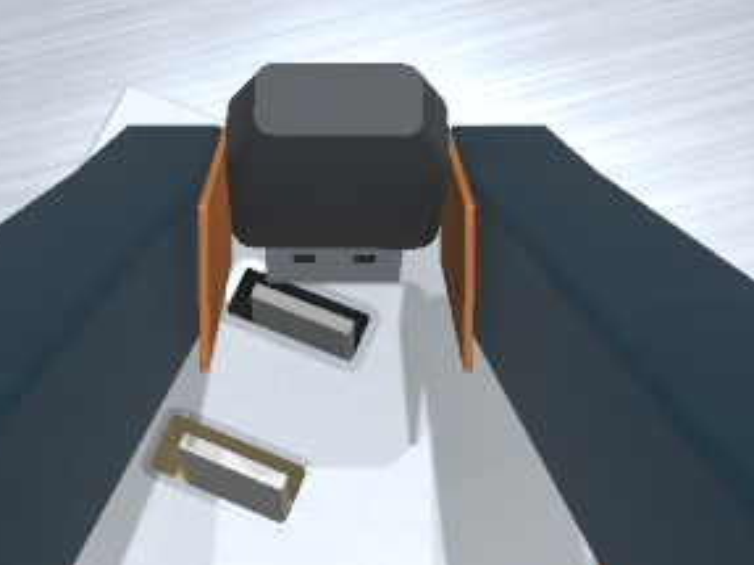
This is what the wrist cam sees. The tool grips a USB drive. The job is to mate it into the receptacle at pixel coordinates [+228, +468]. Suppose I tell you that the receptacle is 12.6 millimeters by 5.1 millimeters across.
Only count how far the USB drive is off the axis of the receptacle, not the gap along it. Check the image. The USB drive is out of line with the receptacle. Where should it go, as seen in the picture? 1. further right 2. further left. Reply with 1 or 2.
2
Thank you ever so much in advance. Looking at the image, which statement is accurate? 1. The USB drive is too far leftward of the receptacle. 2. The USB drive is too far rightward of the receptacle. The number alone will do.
2
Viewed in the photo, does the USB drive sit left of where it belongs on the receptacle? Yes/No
No
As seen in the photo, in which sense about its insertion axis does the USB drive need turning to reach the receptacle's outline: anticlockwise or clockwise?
clockwise
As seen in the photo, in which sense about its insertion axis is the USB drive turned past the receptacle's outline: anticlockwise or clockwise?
anticlockwise
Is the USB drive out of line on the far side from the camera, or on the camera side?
On the far side from the camera, 18.0 mm.
